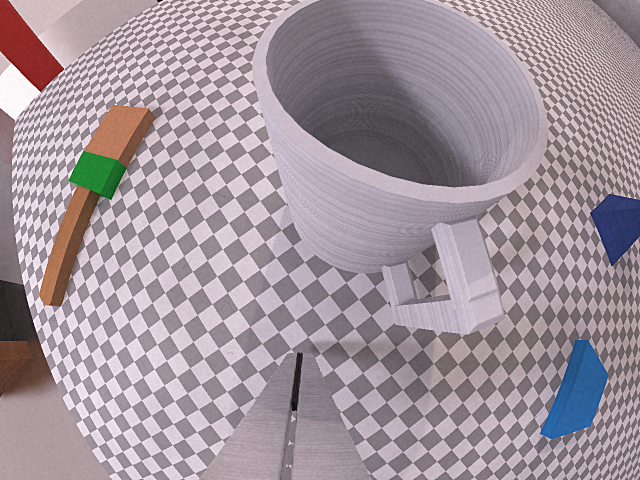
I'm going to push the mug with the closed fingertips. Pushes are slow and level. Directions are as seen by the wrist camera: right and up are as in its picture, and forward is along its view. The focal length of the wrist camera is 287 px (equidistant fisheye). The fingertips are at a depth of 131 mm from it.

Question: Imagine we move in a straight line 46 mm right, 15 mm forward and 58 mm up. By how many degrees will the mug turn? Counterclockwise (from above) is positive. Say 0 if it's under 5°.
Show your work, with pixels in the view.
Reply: The push goes from (300, 356) to (390, 237).
In the view, it goes mostly up.
The center of mass is at (382, 173). Projected to the push's height, it's at (370, 201).
The push's line passes right of the center of mass.
Pushing up, right of the center of mass, turns it counterclockwise.
Answer: 24

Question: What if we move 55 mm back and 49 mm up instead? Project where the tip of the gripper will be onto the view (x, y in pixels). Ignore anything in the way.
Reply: (284, 267)

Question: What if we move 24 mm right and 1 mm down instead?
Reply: (349, 358)

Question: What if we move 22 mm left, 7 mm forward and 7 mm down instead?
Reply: (258, 361)

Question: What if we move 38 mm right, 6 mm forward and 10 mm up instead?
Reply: (377, 332)
